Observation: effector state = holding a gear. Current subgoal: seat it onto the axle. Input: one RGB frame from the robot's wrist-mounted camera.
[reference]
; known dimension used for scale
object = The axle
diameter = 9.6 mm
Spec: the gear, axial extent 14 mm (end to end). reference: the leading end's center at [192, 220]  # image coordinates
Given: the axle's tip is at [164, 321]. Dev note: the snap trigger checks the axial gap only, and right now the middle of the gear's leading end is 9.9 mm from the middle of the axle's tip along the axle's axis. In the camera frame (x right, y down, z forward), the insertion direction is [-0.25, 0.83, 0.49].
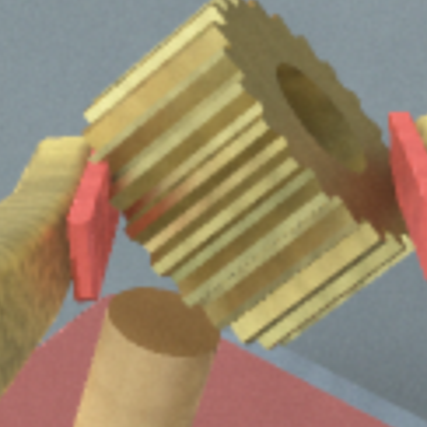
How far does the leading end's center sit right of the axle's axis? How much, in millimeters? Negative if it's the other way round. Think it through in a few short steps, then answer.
Leading end at [192, 220], axle at [164, 321]
Gap along the axis ≈ 9.9 mm
Pushed straight on, it lands at [161, 320]
Its miss has a component of 3.0 px left
Scale that way ≈ 12.2 px/mm
Offset = 3.0 / 12.2 = 0.2 mm
=> -0.2
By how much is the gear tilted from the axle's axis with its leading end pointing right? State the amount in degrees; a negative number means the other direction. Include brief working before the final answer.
Leading end at [192, 220]
10 mm back along its center line: [287, 144]
If it were straight, that would be at [225, 111]
The difference has a component of 68.8 px right
At about 13.04 px/mm, that's 68.8 / 13.04 = 5.3 mm
Its back end leans asin(5.3 / 10) = 32° that way, so its leading end points left
=> -32
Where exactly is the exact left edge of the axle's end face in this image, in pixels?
[108, 304]
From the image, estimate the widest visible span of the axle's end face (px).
117
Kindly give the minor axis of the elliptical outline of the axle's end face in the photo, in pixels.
64
